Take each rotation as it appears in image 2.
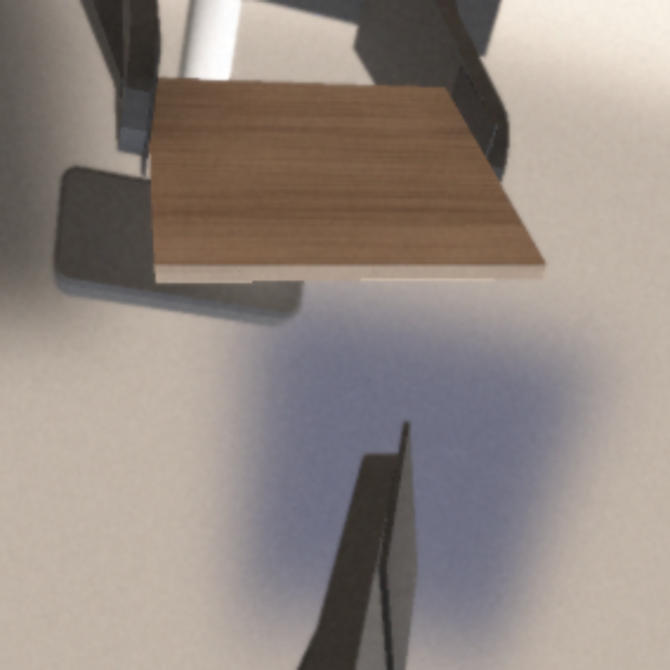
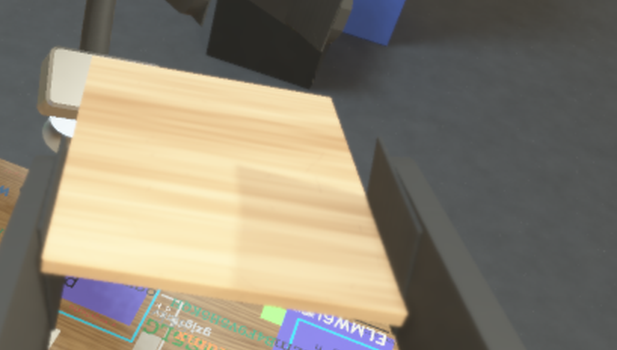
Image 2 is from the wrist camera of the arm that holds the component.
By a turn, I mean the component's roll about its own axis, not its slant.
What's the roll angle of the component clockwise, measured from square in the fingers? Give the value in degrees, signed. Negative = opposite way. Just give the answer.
11

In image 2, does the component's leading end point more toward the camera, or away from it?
away

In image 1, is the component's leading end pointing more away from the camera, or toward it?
toward

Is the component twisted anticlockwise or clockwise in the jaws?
clockwise
